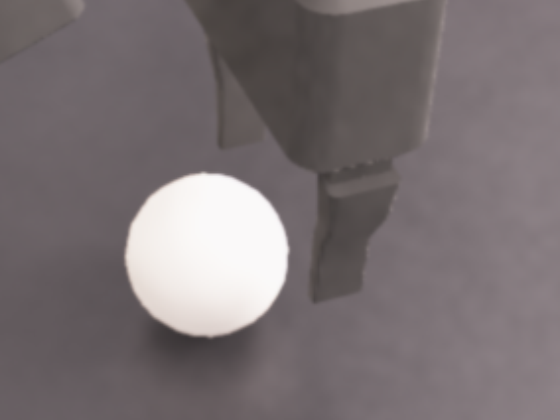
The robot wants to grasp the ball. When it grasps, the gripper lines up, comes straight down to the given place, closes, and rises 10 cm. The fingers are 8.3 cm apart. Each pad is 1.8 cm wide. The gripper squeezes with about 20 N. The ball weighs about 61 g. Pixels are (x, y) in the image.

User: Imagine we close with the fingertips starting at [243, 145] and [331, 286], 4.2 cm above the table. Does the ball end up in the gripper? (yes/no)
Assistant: no
